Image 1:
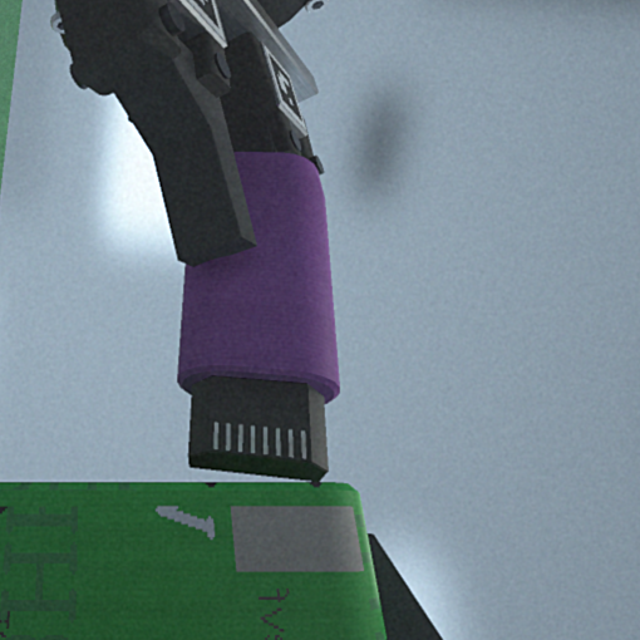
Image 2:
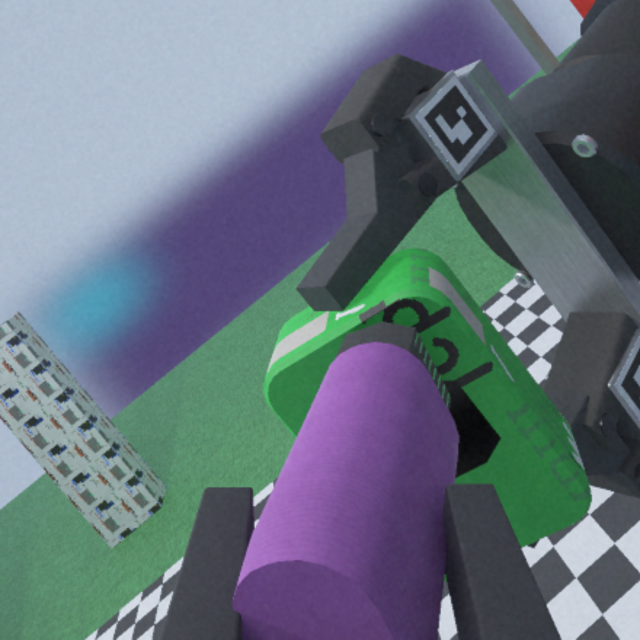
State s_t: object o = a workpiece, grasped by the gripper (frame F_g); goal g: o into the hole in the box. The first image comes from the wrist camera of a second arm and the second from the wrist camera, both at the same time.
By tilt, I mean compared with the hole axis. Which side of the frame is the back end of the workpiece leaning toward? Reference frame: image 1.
Right
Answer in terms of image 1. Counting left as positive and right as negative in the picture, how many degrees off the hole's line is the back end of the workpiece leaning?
-7°
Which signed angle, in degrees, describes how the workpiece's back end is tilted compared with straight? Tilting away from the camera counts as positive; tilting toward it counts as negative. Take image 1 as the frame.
+6°
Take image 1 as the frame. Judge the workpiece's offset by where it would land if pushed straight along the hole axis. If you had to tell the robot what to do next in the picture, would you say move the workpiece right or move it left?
I'd say move it left.
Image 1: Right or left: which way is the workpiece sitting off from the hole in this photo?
right
